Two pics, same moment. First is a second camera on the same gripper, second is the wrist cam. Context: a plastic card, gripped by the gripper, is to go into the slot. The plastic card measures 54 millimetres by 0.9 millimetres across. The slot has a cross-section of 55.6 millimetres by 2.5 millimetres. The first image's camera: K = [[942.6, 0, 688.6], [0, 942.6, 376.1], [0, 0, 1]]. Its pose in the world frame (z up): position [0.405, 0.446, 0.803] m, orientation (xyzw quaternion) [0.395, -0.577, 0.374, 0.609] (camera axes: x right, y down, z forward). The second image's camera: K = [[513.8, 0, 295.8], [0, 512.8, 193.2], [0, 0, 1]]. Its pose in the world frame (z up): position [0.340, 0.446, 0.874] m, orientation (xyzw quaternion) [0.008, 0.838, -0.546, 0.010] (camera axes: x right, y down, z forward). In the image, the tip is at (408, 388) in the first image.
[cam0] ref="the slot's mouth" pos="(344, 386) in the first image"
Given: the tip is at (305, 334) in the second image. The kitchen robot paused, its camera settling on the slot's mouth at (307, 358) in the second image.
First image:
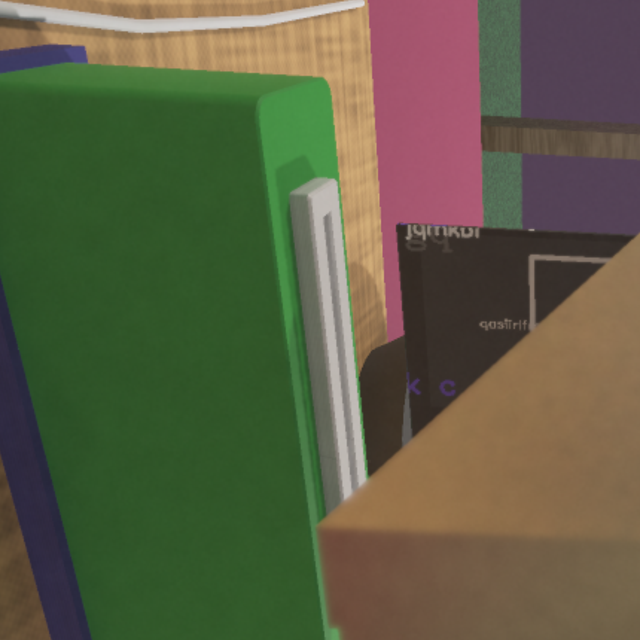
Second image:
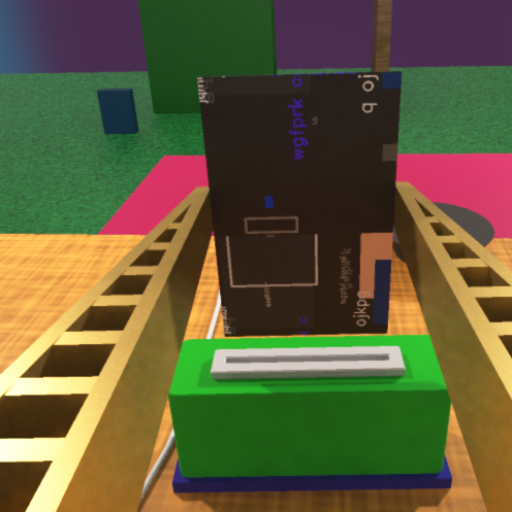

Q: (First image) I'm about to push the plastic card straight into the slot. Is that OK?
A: Yes. It's lined up and straight, so guide it straight in.
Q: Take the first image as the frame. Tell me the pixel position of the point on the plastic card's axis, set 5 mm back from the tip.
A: (440, 390)
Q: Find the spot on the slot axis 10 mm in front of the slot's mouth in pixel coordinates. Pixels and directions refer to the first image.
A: (407, 389)
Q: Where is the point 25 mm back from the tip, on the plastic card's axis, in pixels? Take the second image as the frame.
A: (304, 270)
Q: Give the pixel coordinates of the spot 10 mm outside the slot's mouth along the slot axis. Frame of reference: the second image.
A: (306, 334)
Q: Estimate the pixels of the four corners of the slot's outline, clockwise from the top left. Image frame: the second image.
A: (226, 357), (388, 354), (389, 359), (225, 362)
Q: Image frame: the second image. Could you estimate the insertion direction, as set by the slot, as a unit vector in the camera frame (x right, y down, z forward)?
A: [0.03, 0.91, 0.40]
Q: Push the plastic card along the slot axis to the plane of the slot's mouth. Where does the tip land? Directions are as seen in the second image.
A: (306, 358)
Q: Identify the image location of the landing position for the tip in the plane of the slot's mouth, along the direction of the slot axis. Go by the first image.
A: (344, 385)
